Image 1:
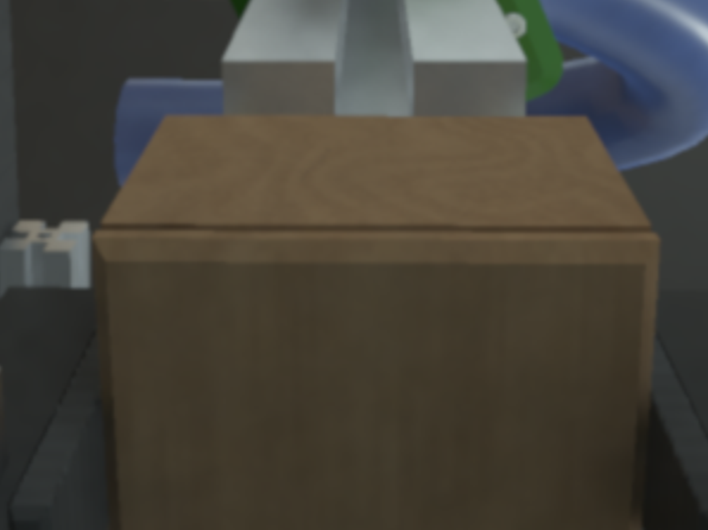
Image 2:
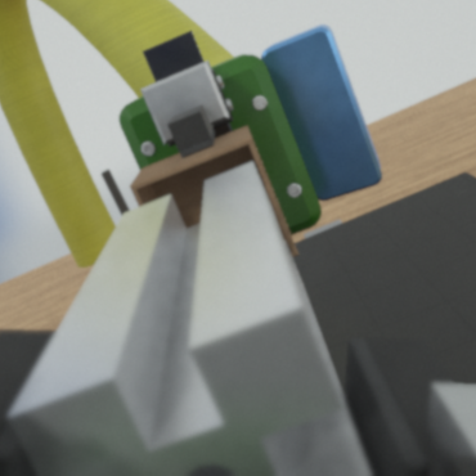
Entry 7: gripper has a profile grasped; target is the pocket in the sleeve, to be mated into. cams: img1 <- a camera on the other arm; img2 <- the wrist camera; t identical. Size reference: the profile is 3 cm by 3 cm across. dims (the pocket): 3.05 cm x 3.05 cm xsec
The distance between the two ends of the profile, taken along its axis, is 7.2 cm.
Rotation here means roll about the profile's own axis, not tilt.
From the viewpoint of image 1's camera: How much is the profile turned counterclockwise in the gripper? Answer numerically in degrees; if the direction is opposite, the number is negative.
-24
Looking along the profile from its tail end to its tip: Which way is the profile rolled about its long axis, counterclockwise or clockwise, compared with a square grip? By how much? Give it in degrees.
counterclockwise, 24°
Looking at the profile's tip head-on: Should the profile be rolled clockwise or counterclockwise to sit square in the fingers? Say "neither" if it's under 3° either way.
counterclockwise
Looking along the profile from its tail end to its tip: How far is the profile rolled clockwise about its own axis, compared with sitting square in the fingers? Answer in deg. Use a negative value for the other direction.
-24
